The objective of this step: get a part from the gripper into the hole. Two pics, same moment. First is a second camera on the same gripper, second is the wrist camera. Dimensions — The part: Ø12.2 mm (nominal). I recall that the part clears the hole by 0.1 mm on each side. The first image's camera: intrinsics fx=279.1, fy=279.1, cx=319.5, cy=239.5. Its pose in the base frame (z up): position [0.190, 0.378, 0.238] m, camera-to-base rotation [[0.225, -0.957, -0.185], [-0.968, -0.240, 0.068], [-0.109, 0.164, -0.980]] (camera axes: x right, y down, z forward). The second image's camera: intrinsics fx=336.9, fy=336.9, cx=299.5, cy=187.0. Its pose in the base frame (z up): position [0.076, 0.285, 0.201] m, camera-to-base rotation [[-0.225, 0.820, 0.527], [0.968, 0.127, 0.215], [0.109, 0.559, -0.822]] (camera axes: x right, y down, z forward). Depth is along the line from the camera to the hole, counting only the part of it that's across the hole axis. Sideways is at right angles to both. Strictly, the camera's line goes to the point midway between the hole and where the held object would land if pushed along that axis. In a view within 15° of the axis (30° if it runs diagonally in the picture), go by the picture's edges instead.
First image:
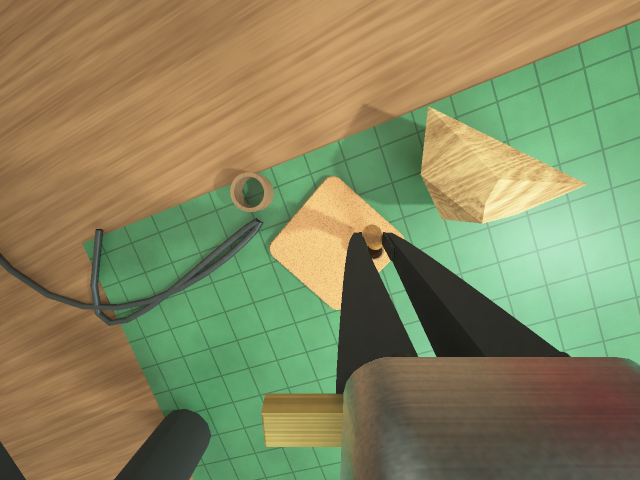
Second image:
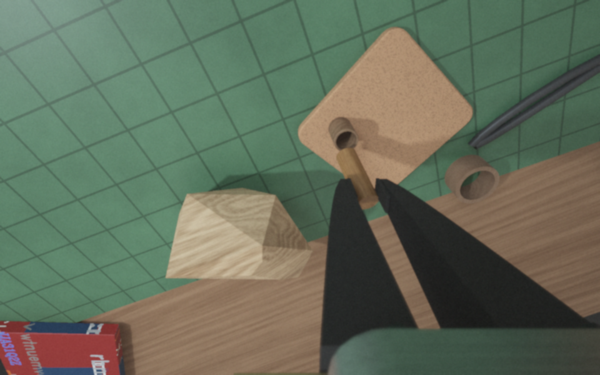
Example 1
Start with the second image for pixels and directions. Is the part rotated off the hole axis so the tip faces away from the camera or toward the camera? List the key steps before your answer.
If it were straight, the part would be seen about 32° from end-on
It's seen about 51° from end-on
Its back end leans 51 - 32 = 19° away from the camera, so its tip points toward the camera
So: Toward
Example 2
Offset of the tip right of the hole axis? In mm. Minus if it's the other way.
-3.8
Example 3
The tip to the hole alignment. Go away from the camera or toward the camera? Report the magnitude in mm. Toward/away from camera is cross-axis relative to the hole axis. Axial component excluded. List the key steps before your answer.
The second image: tip at [345, 155], hole at [346, 141]
The first image: tip at [375, 241], hole at [374, 250]
Let g be the gap along the axis, d the offset away from the second image's camera, and s the offset to the right in the second image
s ≈ -3.8 mm
In the second image it looks 7.4 mm out along the axis: 0.5 g + 0.87 d + 0.02 s = 7.4
In the first image it looks -5.9 mm out along the axis: 0.22 g - 0.97 d + 0.06 s = -5.9
Solving: g = 3.4 mm, d = 6.6 mm
So: Toward, 6.6 mm
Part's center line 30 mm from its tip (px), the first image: [372, 235]
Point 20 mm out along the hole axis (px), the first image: [376, 256]
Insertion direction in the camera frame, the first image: [0.11, -0.16, 0.98]
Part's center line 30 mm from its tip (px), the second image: [364, 194]
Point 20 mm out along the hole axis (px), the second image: [354, 157]
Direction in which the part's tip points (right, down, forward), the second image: [-0.25, -0.77, 0.59]
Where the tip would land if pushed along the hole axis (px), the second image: [344, 152]
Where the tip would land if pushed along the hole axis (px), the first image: [375, 241]
